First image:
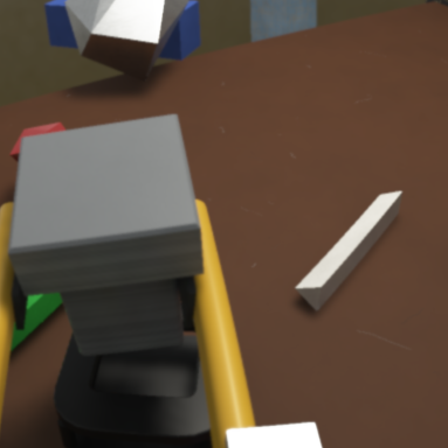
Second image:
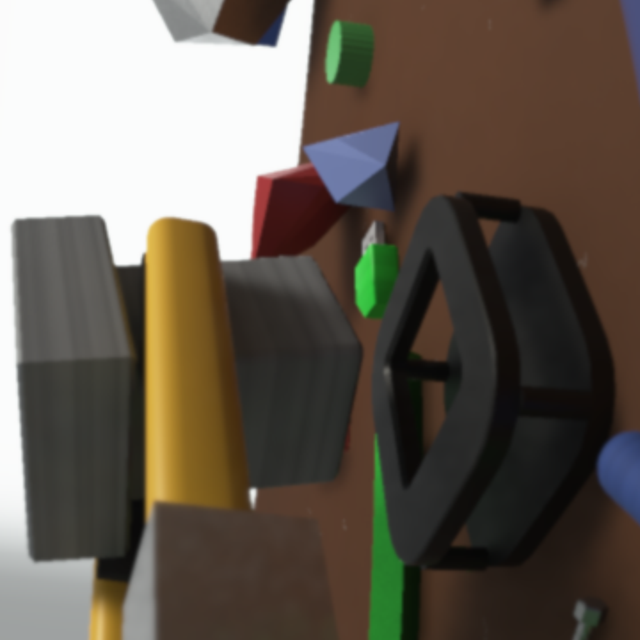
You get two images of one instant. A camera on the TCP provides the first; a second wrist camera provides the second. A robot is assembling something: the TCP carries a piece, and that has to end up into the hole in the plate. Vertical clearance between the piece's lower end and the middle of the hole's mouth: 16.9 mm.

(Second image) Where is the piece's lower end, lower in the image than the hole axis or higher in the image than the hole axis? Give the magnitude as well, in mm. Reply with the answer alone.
lower, 1.1 mm
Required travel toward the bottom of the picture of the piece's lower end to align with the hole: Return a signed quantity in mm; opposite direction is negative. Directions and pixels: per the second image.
-1.1
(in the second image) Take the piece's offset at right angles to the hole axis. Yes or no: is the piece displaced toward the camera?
No
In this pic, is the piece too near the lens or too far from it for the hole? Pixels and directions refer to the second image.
Too far
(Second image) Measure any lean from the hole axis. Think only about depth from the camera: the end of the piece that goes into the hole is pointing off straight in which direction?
Away from the camera
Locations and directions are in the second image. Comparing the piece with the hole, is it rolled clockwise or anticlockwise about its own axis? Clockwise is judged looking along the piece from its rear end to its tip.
anticlockwise
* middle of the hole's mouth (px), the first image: (148, 355)
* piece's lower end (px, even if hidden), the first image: (129, 311)
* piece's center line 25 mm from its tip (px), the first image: (119, 263)
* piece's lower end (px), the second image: (327, 367)
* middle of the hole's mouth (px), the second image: (418, 369)
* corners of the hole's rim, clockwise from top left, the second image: (429, 246), (462, 376), (404, 491), (384, 363)
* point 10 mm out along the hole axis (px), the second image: (370, 365)
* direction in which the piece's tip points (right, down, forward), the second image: [0.99, -0.05, 0.10]
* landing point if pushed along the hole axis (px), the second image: (406, 373)
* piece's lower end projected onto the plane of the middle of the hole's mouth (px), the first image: (132, 345)
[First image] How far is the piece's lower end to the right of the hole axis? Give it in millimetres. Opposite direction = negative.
-5.1
